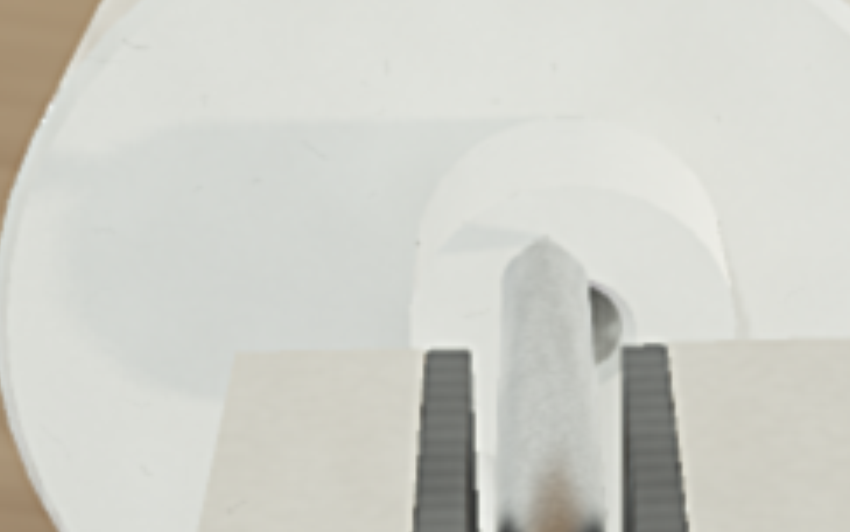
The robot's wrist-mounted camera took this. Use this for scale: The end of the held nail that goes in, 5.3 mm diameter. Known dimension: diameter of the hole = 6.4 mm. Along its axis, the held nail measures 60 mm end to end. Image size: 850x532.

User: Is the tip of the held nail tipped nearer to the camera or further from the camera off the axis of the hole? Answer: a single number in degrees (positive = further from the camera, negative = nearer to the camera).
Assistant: 5

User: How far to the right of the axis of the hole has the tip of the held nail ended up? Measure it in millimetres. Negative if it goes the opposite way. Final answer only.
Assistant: -2

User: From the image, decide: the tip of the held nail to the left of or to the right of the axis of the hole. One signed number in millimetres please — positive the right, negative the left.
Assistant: -2

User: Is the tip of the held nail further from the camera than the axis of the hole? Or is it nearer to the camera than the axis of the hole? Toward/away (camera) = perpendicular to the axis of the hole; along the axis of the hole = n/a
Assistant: nearer

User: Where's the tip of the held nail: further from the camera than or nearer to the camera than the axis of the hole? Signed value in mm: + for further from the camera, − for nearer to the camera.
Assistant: -7

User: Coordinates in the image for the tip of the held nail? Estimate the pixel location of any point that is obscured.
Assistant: [543, 240]

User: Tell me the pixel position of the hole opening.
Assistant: [573, 334]

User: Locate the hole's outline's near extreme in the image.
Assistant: [571, 290]

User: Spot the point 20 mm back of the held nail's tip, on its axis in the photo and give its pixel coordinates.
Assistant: [546, 369]

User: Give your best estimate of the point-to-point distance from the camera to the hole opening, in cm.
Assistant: 13.9 cm

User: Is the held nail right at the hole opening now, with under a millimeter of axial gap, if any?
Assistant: yes

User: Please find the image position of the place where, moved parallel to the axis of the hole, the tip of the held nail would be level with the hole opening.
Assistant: [543, 239]
